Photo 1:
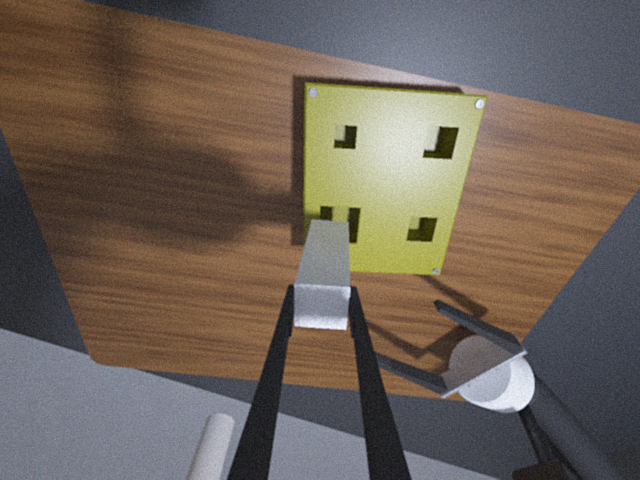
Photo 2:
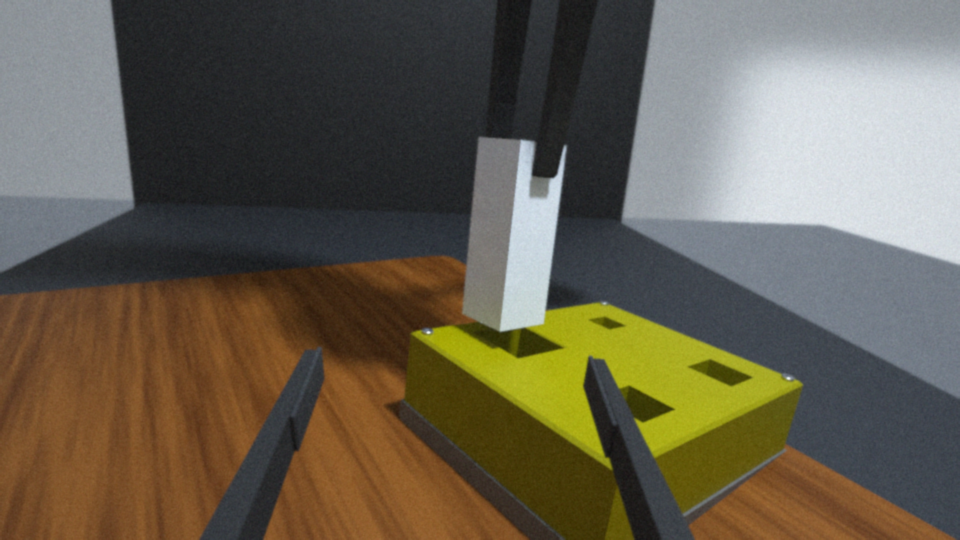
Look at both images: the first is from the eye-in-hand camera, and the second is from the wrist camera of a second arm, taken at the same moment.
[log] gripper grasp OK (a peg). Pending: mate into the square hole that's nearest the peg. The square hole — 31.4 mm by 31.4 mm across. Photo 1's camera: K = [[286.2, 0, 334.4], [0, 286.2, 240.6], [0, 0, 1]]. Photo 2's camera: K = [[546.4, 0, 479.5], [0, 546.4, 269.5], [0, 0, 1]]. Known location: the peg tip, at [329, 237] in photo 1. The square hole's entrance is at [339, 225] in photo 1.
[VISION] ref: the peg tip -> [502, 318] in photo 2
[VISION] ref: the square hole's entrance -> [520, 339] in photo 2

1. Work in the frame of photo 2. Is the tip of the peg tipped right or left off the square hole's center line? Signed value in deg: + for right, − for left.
2

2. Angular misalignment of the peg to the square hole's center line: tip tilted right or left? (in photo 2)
Right

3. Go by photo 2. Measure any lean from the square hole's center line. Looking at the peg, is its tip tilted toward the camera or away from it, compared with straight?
toward

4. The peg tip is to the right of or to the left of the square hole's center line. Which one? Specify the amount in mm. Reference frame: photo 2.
Left, 9.8 mm

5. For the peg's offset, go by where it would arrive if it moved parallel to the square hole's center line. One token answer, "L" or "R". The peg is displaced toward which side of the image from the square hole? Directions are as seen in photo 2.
L
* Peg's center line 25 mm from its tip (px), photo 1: [327, 252]
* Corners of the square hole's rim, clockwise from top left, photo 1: [320, 206], [360, 208], [356, 243], [318, 242]
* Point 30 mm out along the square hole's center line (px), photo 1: [340, 242]
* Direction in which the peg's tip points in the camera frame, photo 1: [0.03, -0.45, 0.89]
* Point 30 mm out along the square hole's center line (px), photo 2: [529, 280]
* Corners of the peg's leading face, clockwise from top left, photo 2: [462, 313], [504, 307], [543, 323], [499, 331]
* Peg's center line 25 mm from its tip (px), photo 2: [508, 268]
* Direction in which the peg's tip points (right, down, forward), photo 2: [-0.10, 0.97, 0.21]
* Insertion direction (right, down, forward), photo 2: [-0.13, 0.96, 0.25]
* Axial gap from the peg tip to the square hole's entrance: 9.0 mm
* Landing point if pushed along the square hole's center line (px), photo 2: [500, 335]
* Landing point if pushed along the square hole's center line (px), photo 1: [329, 232]

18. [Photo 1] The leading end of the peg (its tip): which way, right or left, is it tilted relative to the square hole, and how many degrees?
Right, 3°
